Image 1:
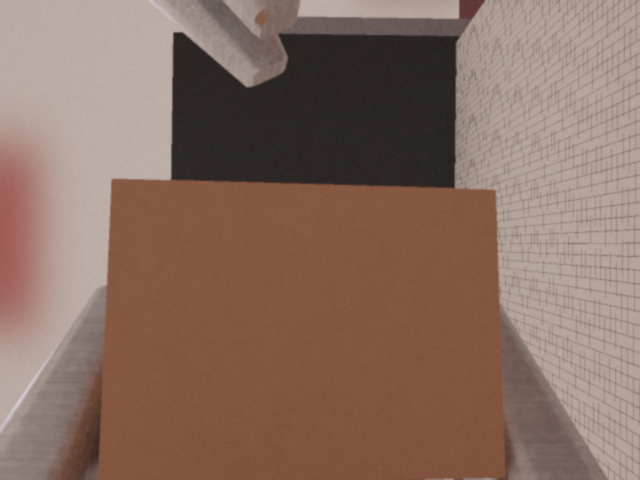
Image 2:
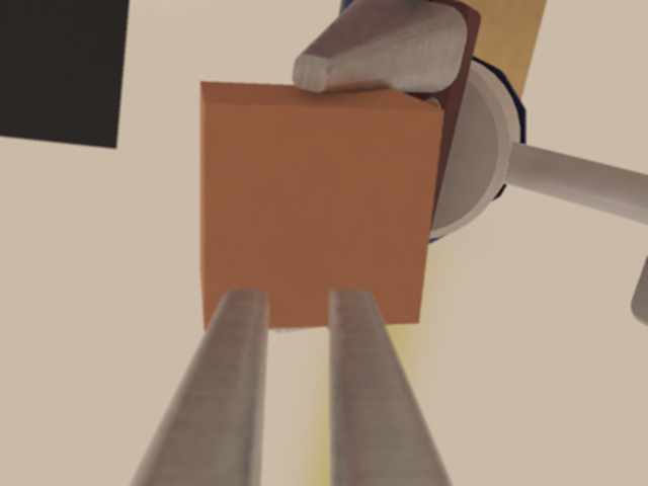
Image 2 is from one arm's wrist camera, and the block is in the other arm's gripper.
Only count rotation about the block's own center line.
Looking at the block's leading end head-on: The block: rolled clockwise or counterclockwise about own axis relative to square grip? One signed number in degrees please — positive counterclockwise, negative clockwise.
+7
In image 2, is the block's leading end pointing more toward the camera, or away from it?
Toward
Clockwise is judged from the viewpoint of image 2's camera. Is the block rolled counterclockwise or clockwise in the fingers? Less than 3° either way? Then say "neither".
Counterclockwise
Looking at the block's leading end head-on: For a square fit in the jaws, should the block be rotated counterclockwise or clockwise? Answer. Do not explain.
Clockwise
